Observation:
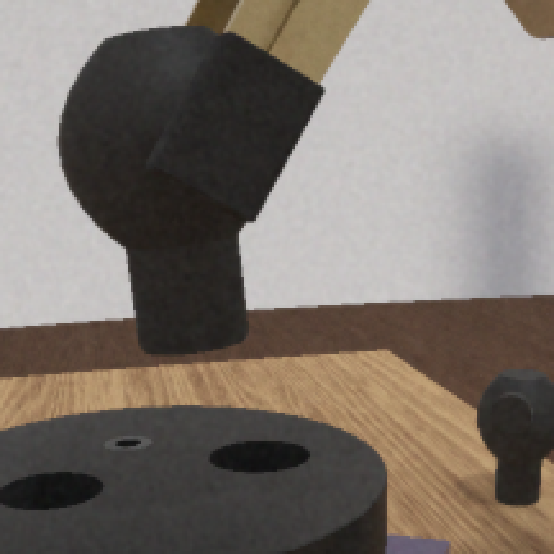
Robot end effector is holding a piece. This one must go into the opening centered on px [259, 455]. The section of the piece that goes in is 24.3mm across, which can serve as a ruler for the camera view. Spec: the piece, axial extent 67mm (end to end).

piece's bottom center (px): (194, 342)
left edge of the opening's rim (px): (208, 458)
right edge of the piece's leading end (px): (247, 336)
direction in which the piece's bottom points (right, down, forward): [0.12, 0.95, 0.29]
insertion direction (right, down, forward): [0.04, 0.96, 0.28]
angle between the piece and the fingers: 36°
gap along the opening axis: 0.0308 m
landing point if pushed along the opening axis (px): (201, 475)
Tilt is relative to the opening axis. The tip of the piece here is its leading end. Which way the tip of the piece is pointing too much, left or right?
It points too much to the right.
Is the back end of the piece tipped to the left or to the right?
left
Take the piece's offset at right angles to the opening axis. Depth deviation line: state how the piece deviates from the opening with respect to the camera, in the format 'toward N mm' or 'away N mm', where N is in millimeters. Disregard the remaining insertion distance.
toward 12.5 mm
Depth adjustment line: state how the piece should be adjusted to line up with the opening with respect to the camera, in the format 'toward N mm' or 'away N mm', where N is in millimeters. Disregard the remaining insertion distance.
away 12.5 mm
